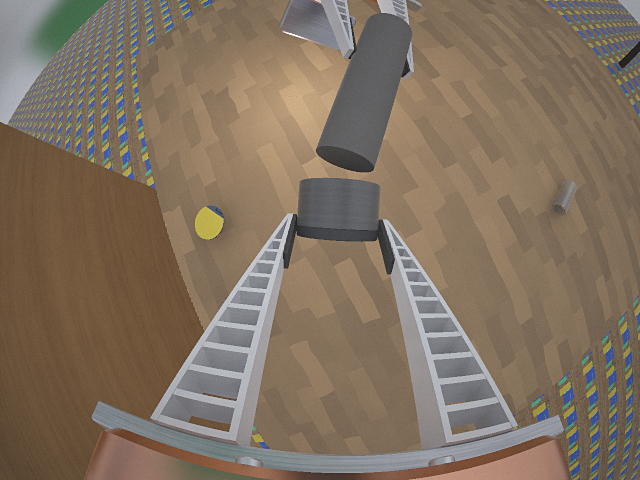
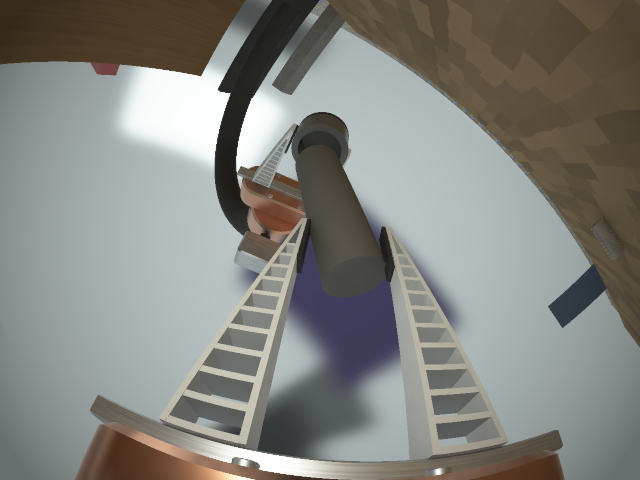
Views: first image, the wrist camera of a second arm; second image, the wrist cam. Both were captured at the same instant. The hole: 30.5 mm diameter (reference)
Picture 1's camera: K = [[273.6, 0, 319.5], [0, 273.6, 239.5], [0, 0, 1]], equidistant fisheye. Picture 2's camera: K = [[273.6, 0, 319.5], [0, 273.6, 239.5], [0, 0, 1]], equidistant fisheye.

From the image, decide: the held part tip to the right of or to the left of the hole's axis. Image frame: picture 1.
Right
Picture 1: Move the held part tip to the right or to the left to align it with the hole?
Left
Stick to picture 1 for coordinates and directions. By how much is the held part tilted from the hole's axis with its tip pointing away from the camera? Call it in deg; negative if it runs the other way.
-6.9
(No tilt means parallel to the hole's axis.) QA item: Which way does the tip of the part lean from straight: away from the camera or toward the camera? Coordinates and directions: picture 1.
The tip leans 6.9° toward the camera.
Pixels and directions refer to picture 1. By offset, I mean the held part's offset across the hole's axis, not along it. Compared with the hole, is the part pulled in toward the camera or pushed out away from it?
Pulled in
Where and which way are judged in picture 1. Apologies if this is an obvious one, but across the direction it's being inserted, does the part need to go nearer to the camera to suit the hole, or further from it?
further
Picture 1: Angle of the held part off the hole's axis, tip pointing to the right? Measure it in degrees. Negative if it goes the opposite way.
-14.7
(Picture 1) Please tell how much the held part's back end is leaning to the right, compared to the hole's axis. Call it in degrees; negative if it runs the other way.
14.7
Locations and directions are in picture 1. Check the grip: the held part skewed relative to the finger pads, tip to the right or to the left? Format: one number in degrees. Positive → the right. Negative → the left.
-16.2
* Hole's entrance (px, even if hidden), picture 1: (339, 183)
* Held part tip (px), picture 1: (344, 160)
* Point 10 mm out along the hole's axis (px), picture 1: (341, 163)
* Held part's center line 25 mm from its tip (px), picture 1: (359, 116)
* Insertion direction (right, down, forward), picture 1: [-0.06, 0.99, 0.09]
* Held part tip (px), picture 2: (317, 164)
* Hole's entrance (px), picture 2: (319, 150)
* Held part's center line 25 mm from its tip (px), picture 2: (324, 185)
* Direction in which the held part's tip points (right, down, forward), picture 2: [-0.18, -0.72, 0.67]
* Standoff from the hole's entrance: 11.2 mm
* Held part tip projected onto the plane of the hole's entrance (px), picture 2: (318, 156)
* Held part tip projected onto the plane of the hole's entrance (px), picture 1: (343, 182)
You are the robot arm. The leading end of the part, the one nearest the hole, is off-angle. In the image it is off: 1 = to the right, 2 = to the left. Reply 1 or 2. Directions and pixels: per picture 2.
2
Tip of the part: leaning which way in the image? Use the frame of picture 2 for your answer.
Left
